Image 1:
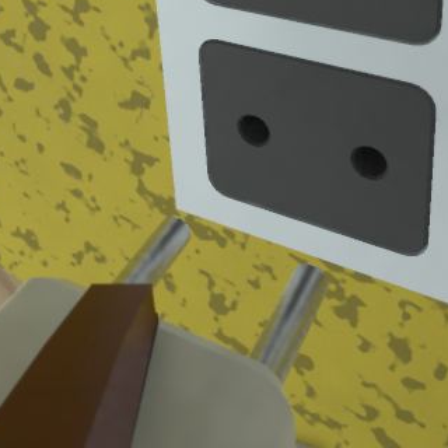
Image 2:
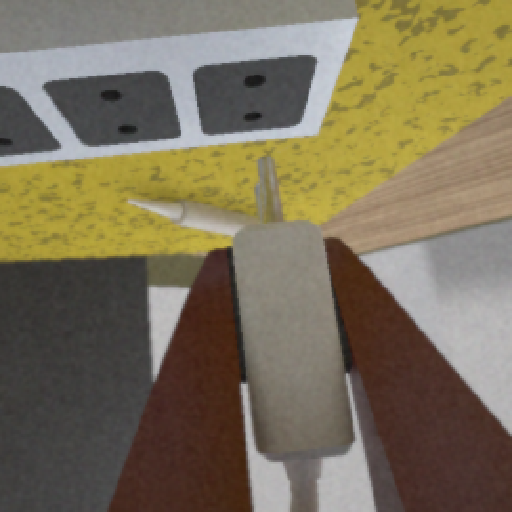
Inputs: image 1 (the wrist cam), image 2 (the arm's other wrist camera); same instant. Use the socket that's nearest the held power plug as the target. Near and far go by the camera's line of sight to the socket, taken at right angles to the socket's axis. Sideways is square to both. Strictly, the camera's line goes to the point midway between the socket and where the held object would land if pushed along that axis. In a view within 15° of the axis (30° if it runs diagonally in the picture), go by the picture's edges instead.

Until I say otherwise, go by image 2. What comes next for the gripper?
It's lined up and straight, so guide it straight in.
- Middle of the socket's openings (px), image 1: [309, 146]
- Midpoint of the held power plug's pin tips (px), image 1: [243, 250]
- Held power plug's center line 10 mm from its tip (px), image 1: [199, 317]
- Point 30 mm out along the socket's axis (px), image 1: [204, 308]
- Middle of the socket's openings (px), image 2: [253, 100]
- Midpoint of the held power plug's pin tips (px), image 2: [263, 172]
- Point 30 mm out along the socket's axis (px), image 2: [266, 206]
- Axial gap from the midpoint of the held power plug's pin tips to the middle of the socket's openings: 20.9 mm
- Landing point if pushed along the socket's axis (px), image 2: [254, 100]
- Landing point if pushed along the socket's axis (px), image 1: [309, 147]
